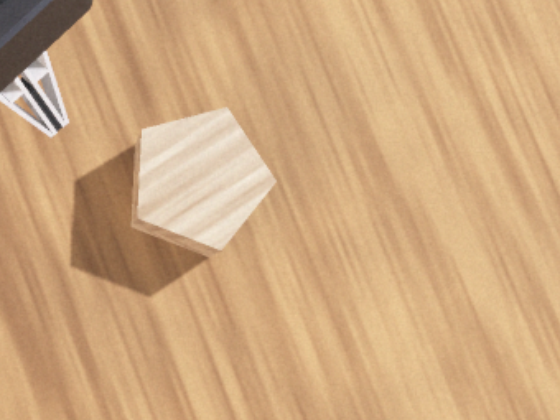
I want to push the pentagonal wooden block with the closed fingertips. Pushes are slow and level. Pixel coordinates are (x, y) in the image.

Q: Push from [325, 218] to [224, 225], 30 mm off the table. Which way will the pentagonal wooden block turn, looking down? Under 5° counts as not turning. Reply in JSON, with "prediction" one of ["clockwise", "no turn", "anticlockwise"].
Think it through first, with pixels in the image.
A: In the image, it goes mostly left.
The center of mass is at [195, 183].
The push's line passes below the center of mass.
Pushing left, below the center of mass, turns it clockwise.
Answer: {"prediction": "clockwise"}
